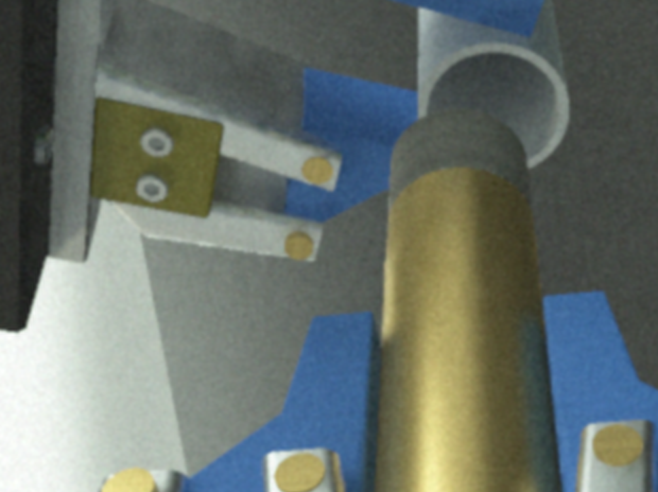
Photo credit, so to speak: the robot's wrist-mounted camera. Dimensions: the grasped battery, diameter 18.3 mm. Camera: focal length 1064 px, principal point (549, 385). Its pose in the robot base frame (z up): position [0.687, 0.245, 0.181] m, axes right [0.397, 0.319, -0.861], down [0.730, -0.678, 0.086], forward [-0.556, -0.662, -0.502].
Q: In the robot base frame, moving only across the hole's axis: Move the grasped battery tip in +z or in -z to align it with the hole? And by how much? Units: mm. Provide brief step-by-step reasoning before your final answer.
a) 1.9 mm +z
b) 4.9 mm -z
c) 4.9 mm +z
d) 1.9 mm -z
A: Move right ≈ 5.1 mm, along [0.33, 0.32, -0.89]
Move away from the camera ≈ 1.1 mm, along [0.11, -0.95, -0.30]
z: 5.1 × -0.89 + 1.1 × -0.3 = -4.9 mm
=> b

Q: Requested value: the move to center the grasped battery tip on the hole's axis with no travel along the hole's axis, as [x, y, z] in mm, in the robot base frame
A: [1.8, 0.6, -4.9]

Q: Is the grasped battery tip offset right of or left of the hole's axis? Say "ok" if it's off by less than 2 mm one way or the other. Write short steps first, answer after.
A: Tip at (459, 166), hole at (493, 113)
Gap along the axis ≈ 14.8 mm
Pushed straight in, it lands at (457, 108)
Its miss has a component of 35.7 px left
Scale that way ≈ 6.94 px/mm
Offset = 35.7 / 6.94 = 5.1 mm
=> Left

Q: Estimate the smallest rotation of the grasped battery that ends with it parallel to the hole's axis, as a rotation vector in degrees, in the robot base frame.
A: [0, 0, 0]

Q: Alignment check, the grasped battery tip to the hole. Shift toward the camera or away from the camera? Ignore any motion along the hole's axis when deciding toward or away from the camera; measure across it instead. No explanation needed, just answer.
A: Away

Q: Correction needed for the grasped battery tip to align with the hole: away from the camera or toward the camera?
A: Away
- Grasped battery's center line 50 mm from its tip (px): (467, 448)
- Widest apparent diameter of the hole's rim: 133 px
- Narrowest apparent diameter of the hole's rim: 117 px
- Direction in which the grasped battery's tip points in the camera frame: [-0.08, -0.71, 0.70]
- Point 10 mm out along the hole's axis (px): (496, 152)
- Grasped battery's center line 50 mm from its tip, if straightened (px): (467, 448)
